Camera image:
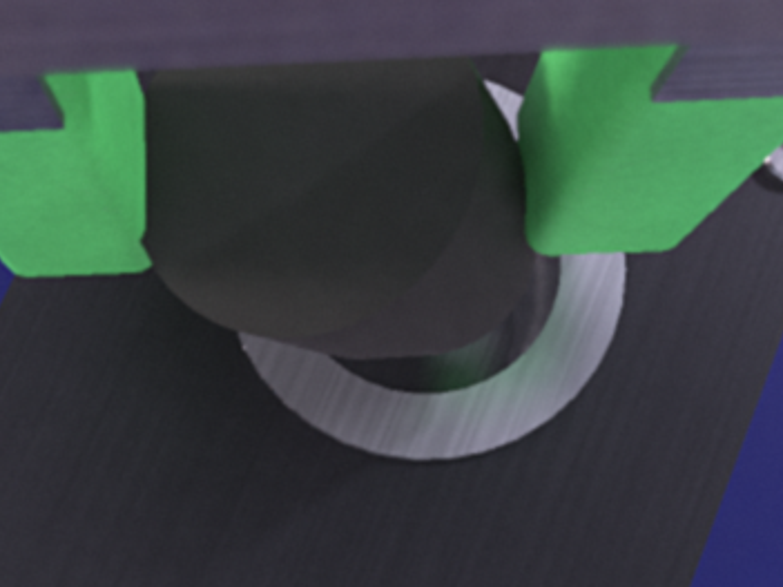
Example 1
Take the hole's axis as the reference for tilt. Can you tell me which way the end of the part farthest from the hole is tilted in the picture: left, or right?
Left
